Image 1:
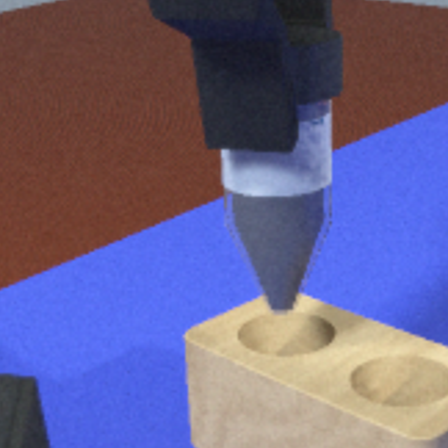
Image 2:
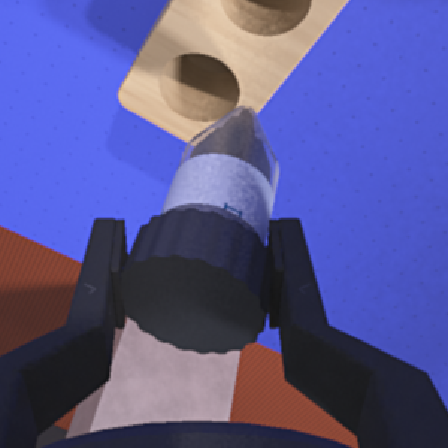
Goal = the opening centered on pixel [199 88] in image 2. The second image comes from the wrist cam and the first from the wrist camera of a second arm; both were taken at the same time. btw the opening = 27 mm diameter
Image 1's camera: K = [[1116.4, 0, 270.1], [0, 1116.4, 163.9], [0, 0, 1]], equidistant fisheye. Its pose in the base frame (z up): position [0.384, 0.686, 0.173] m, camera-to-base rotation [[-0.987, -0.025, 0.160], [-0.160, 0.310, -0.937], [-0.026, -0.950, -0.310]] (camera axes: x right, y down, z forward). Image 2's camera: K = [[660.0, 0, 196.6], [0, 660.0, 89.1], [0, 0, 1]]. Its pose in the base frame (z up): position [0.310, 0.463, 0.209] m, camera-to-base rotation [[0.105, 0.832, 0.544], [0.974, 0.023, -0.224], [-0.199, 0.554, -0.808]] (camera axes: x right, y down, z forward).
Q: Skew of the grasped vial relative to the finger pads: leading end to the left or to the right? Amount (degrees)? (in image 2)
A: Right, 13°
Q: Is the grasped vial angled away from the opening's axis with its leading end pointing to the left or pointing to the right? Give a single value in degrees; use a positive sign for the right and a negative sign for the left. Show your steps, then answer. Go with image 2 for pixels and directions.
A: Leading end at (245,113)
50 mm back along its center line: (209,238)
If it were straight, that would be at (215,236)
The difference has a component of 5.4 px to the left
At about 4.21 px/mm, that's 5.4 / 4.21 = 1.3 mm
Its tail end leans asin(1.3 / 50) = 1° that way, so its leading end points to the right
=> 1
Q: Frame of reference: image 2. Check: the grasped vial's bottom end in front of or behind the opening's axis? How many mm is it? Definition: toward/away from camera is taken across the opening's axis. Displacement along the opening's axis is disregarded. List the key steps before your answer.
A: Image 2: leading end at (245,113), opening at (199,88)
Image 1: leading end at (281,310), opening at (286,333)
Let g be the gap along the axis, d the offset away from image 2's camera, and s the offset to the right in image 2
s ≈ 16.0 mm
In image 2 it looks 2.5 mm out along the axis: 0.59 g + 0.81 d - 0.05 s = 2.5
In image 1 it looks 5.9 mm out along the axis: 0.89 g + 0.21 d - 0.4 s = 5.9
Solving: g = 15.5 mm, d = -7.2 mm
=> In front, 7.2 mm
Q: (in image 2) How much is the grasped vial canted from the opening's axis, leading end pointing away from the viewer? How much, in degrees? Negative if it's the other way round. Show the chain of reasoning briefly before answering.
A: If it were straight, the grasped vial would be seen about 37° from end-on
It's seen about 38° from end-on
Its tail end leans 38 - 37 = 1° away from the viewer, so its leading end points toward the viewer
=> -1
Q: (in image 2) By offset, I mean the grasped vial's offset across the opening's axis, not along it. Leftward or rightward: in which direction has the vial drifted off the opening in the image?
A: Rightward
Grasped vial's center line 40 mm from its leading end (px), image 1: (276,158)
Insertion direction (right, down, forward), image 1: [0.03, 0.95, 0.31]
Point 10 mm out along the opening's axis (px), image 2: (192,106)
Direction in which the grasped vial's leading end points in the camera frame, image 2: [0.23, -0.57, 0.79]
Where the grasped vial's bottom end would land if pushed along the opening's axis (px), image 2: (252,85)
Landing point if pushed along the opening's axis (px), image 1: (283,363)
